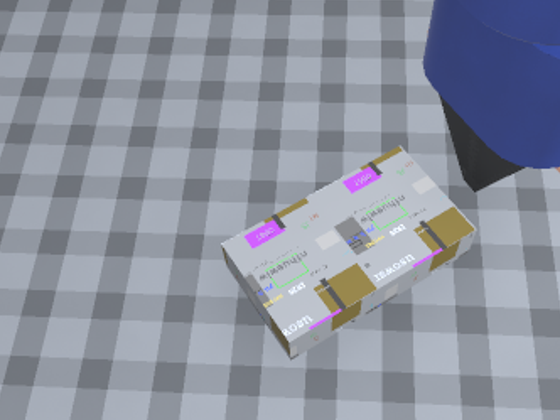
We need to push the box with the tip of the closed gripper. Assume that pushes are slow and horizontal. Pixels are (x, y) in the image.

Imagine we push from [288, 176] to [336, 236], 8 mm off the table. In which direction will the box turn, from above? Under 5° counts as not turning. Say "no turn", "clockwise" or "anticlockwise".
no turn
